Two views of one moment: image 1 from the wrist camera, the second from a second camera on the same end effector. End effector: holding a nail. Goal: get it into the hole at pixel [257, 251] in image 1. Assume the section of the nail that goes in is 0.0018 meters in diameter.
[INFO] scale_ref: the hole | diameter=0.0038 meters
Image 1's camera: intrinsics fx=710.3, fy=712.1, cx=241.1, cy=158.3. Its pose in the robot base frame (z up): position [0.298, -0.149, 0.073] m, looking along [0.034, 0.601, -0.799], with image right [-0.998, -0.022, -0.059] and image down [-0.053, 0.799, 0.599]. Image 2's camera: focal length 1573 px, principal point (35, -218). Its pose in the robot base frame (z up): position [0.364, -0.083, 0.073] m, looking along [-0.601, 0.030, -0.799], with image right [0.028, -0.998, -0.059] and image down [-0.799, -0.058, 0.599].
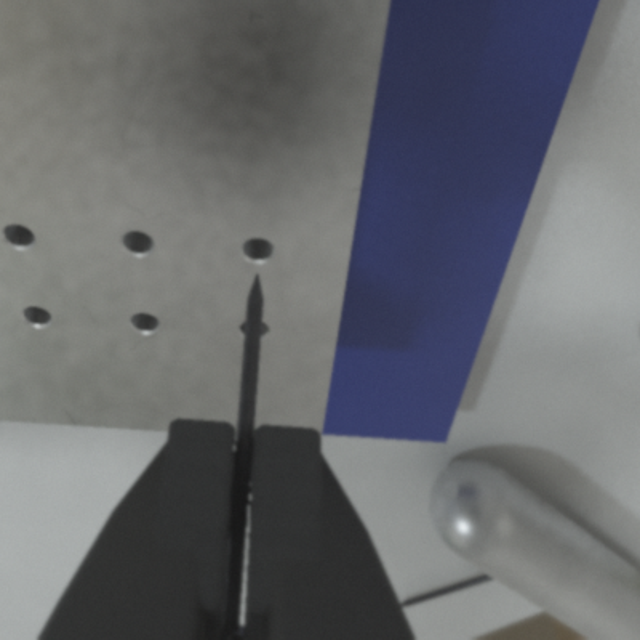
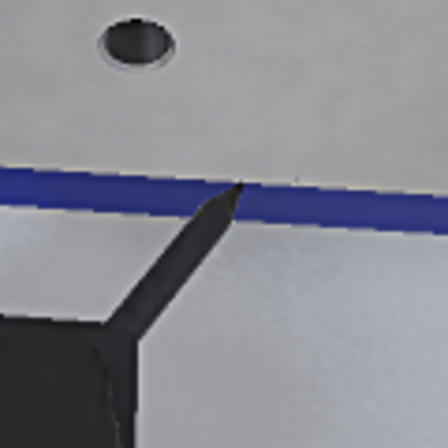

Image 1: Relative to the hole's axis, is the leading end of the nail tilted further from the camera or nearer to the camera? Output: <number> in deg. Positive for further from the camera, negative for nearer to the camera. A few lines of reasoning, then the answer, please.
If it were straight, the nail would be seen about 46° from end-on
It's seen about 79° from end-on
Its rear end leans 79 - 46 = 33° further from the camera, so its leading end points nearer to the camera
Answer: -33
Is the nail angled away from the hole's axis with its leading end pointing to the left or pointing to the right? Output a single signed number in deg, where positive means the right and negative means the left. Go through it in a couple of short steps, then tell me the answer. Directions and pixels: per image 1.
Leading end at (257, 273)
30 mm back along its center line: (233, 592)
If it were straight, that would be at (240, 568)
The difference has a component of 7.0 px to the left
At about 11.94 px/mm, that's 7.0 / 11.94 = 0.6 mm
Its rear end leans asin(0.6 / 30) = 1° that way, so its leading end points to the right
Answer: 1
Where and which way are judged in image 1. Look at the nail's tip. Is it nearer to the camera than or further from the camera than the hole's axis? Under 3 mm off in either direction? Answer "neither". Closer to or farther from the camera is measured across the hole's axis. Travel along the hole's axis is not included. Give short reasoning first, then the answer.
Image 1: leading end at (257, 273), hole at (257, 251)
Image 2: leading end at (241, 183), hole at (136, 46)
Let g be the gap along the axis, d the offset away from image 1's camera, and s the offset to the right in image 1
s ≈ 0.1 mm
In image 1 it looks 2.4 mm out along the axis: 0.7 g + 0.72 d = 2.4
In image 2 it looks 5.6 mm across the axis (right is positive): -1.0 d - 0.06 s = 5.6
Solving: g = 9.2 mm, d = -5.6 mm
Answer: nearer
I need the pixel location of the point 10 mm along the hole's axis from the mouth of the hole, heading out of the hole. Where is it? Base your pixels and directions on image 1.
(254, 314)
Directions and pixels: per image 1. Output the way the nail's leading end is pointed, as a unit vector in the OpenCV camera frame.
[0.08, -0.94, 0.34]
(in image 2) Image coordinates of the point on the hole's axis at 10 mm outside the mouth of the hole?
(135, 187)
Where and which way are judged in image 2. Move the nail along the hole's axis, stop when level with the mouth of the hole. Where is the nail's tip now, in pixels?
(234, 54)
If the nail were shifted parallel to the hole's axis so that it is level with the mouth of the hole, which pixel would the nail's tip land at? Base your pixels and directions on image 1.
(260, 217)
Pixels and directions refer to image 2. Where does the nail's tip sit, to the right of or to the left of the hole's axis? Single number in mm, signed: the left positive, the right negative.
-5.6
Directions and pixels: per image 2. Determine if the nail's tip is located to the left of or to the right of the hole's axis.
right
